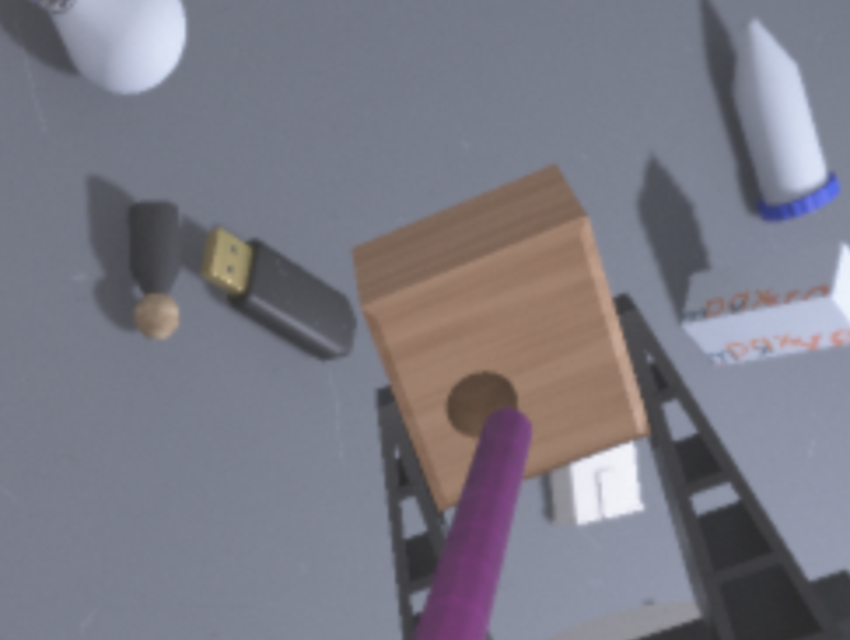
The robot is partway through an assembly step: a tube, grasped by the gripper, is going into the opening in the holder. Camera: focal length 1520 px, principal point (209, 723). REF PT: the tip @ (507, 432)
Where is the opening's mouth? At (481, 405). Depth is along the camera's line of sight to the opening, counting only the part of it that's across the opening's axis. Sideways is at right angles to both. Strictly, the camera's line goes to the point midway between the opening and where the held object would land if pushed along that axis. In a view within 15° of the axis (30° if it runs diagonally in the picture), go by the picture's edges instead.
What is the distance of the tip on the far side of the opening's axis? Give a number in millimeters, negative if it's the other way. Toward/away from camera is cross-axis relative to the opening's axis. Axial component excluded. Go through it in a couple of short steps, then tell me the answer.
Tip at (507, 432), opening at (481, 405)
Gap along the axis ≈ 25.3 mm
Pushed straight in, it lands at (487, 370)
Its miss has a component of 31.2 px to the near side
Scale that way ≈ 5.52 px/mm
Offset = 31.2 / 5.52 = 5.7 mm
Answer: -5.7
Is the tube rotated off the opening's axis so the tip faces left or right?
right
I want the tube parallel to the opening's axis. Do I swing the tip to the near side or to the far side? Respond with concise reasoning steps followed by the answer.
Tip at (507, 432)
50 mm back along its center line: (474, 549)
If it were straight, that would be at (559, 594)
The difference has a component of 62.7 px to the near side
At about 6.88 px/mm, that's 62.7 / 6.88 = 9.1 mm
Its tail end leans asin(9.1 / 50) = 10° that way, so its tip points to the far side
Answer: near side
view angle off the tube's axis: 17°
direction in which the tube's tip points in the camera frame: [0.25, -0.46, 0.85]
